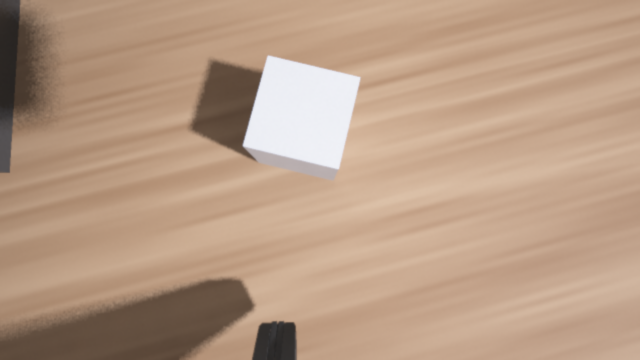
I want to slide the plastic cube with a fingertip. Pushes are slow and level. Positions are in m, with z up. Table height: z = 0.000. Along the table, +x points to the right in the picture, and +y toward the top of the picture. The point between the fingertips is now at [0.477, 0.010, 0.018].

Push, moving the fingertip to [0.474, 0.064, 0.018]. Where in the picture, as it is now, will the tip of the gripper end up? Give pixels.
[271, 135]

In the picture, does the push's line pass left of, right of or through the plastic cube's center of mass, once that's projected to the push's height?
Left of it

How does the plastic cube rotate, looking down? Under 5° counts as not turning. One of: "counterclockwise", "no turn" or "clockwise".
clockwise
